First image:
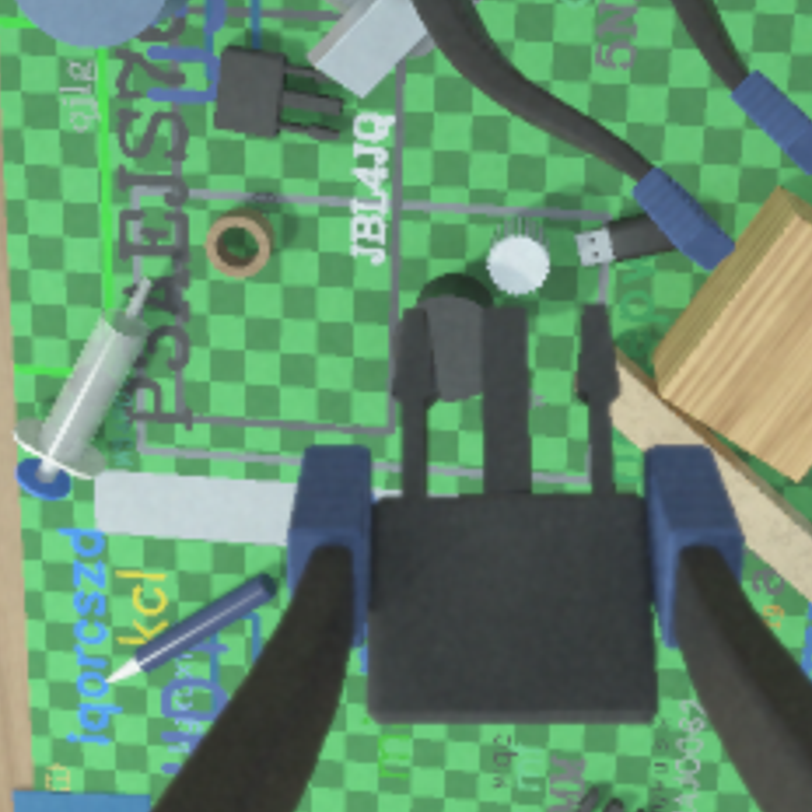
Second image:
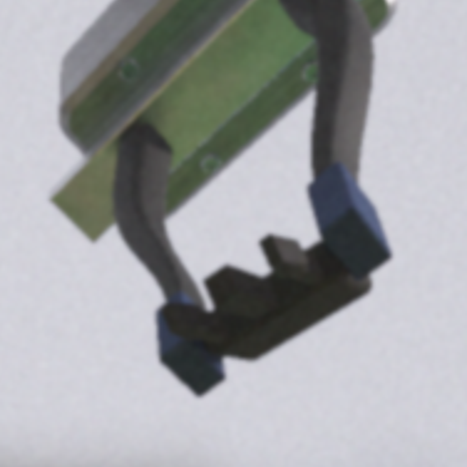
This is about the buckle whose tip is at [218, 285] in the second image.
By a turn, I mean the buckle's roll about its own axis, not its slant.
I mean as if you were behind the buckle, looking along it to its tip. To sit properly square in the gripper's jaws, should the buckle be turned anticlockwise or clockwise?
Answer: Clockwise
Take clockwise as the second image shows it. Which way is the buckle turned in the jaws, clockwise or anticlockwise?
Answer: Clockwise
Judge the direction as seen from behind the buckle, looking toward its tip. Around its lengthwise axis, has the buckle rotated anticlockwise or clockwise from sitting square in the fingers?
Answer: Anticlockwise
